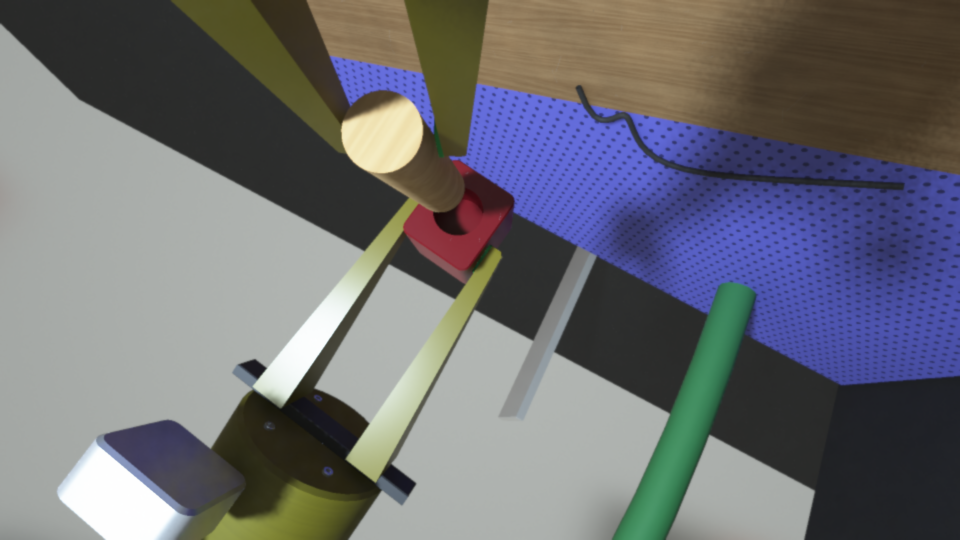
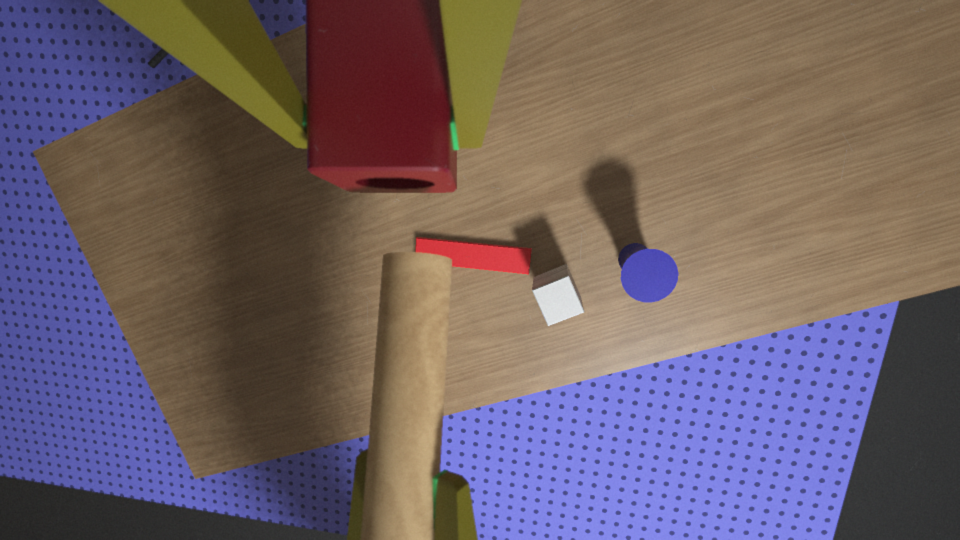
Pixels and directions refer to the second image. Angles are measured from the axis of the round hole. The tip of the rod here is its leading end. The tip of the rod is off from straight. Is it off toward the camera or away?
away
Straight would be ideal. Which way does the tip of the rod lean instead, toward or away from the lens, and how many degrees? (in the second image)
Away from the lens, 10°
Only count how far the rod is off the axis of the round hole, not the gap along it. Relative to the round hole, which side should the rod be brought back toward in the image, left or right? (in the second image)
Left
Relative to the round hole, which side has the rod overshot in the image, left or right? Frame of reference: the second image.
Right
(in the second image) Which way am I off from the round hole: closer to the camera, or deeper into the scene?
Closer to the camera.
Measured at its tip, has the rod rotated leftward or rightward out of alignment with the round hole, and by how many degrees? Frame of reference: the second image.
Rightward, 4°
